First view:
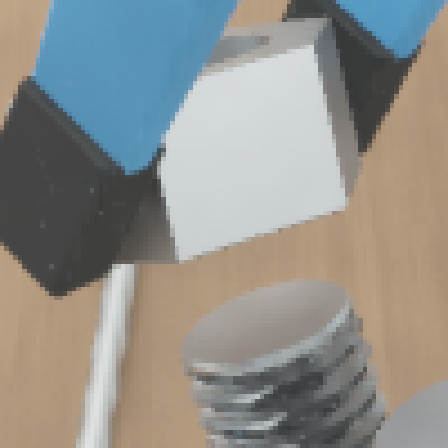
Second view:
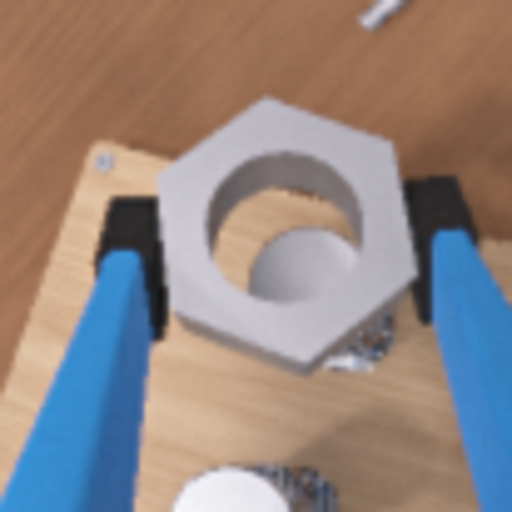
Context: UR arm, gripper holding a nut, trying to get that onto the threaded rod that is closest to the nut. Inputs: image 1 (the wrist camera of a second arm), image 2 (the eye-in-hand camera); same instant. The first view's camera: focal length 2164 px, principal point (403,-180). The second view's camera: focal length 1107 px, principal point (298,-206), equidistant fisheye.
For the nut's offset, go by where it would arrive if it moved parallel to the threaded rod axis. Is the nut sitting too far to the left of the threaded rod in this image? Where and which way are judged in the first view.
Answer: Yes
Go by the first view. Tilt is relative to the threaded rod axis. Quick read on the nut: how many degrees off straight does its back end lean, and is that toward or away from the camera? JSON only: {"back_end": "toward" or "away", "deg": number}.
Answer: {"back_end": "away", "deg": 7}
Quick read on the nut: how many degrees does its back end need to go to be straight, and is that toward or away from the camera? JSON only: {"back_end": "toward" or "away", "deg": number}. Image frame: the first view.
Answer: {"back_end": "toward", "deg": 7}
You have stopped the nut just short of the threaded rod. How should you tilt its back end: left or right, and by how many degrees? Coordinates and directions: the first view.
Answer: Left, 5°
